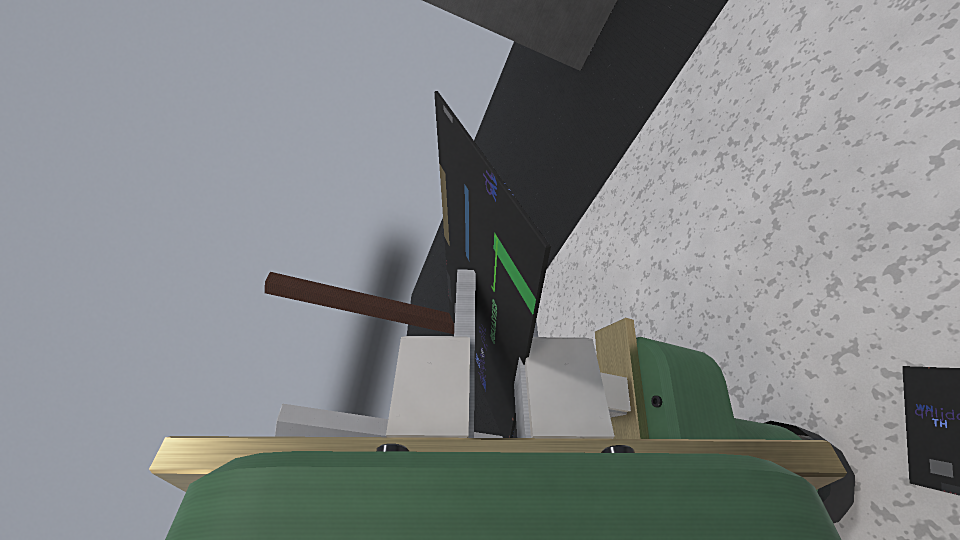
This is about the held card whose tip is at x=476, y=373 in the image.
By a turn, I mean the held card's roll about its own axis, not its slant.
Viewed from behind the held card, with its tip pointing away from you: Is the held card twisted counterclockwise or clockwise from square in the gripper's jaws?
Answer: counterclockwise
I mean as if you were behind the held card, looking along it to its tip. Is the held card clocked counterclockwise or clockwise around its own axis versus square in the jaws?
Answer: counterclockwise
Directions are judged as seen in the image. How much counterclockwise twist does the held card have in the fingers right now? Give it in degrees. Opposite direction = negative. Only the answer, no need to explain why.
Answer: 22
